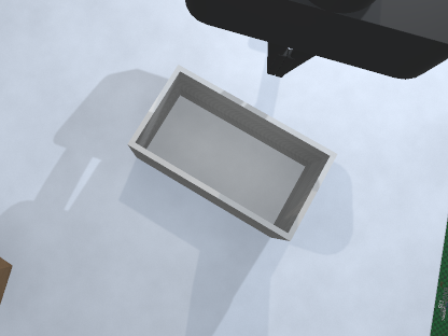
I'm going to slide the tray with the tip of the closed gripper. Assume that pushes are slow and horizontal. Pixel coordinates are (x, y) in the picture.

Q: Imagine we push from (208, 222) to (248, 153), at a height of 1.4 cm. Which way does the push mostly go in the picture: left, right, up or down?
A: up

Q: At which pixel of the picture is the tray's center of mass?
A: (226, 157)

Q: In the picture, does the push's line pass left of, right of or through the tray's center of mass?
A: Right of it

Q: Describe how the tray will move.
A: It slides, and turns counterclockwise by about 25° (seen from above).
